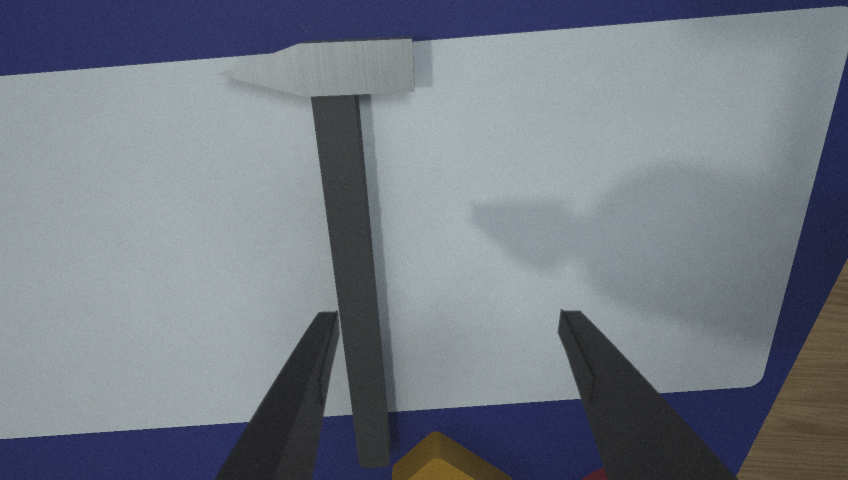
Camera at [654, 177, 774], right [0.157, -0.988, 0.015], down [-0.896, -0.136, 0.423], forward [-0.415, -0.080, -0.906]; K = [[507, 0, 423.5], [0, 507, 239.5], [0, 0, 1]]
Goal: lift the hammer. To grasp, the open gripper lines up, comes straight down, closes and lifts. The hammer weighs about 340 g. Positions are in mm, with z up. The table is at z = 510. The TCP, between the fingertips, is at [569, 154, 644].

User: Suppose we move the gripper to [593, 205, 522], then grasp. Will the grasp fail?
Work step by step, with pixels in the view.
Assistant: Open fingertips: [274, 127] and [409, 127]
Their height above the table: 12 mm
Way in: clear.
The fingers overlap it by 5 mm from their tips.
Width at the pads: 20 mm
Once gripped, the pads press on it head-on.
Weight: about 340 g
Center of mass: [341, 111], 8 mm horizontally from the middle of where it's gripped
The pads can hold that.
Answer: No
